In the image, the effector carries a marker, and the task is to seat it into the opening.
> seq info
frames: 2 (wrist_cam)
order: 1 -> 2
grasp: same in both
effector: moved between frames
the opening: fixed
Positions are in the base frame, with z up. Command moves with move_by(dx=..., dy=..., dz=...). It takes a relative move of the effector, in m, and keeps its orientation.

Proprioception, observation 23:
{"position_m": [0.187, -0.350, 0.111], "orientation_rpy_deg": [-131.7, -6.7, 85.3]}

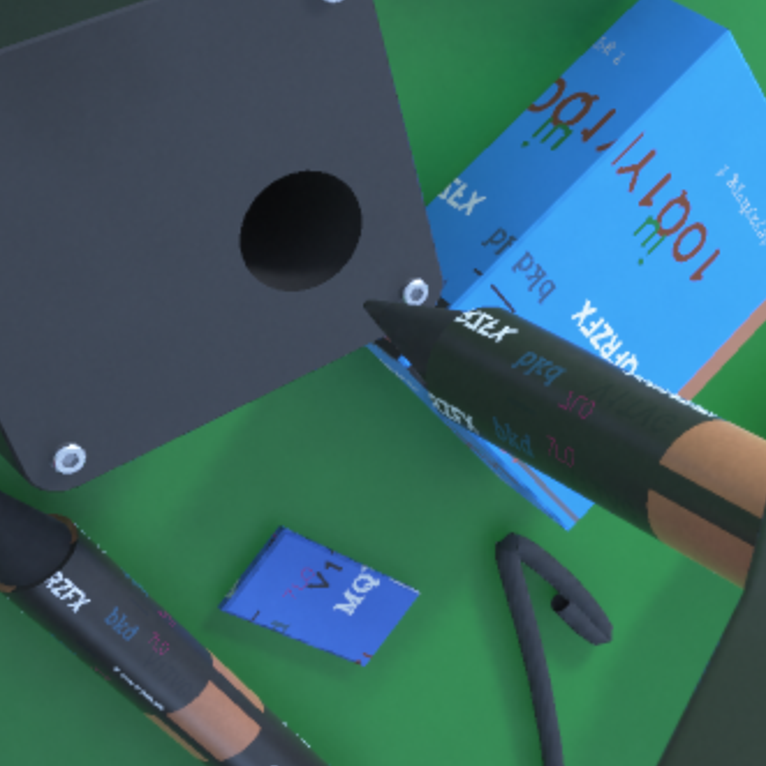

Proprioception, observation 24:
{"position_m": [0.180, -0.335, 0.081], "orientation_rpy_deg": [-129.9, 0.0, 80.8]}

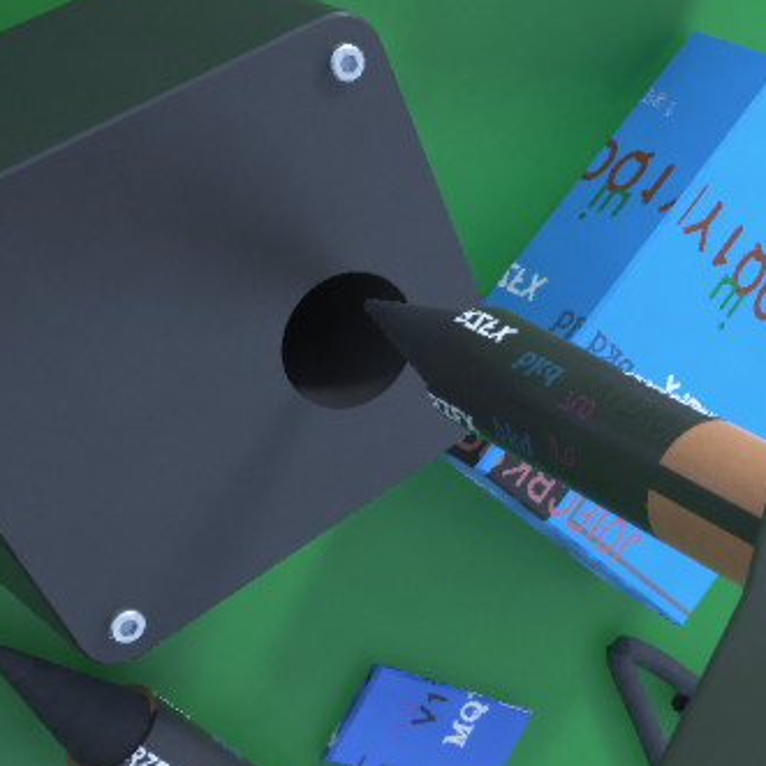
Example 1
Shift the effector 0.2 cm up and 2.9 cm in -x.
move_by(dx=-0.029, dy=0.000, dz=0.002)

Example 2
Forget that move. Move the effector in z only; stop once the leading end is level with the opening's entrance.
move_by(dx=0.000, dy=0.000, dz=-0.002)
